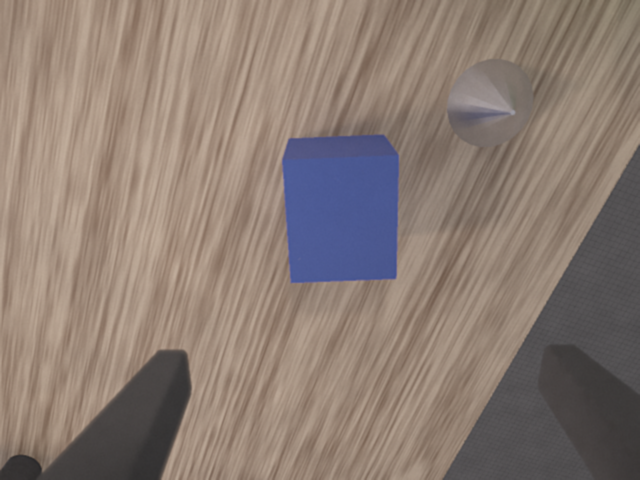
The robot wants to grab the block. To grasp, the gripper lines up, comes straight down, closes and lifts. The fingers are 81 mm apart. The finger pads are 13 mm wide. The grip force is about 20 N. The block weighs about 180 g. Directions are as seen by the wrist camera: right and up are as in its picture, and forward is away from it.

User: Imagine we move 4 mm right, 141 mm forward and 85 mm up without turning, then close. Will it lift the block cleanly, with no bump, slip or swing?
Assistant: No.

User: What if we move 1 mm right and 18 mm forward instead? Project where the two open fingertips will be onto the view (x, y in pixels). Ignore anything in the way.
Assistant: (212, 352) and (513, 348)

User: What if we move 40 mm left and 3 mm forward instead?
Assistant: (21, 367) and (364, 363)
